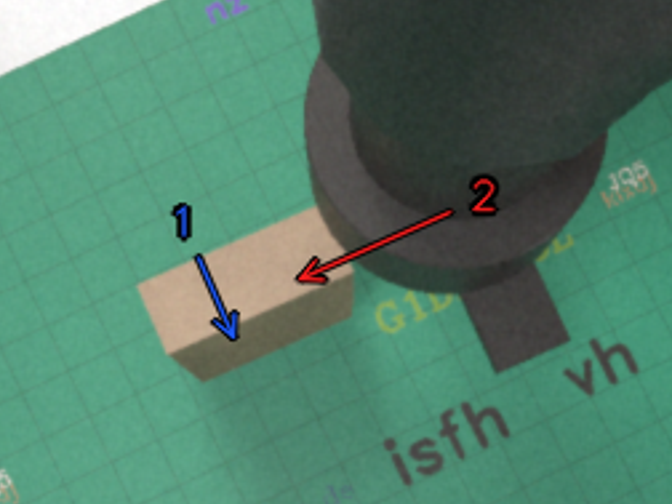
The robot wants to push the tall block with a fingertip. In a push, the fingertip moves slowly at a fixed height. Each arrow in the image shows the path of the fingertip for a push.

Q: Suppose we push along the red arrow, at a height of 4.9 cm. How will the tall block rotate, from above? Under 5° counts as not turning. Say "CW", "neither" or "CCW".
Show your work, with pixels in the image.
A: The push goes from (450, 212) to (300, 278).
In the image, it goes mostly left.
The center of mass is at (256, 302). Projected to the push's height, it's at (254, 298).
The push's line passes through the center of mass.
Pushing left, through the center of mass, slides it with almost no turn.
Answer: neither
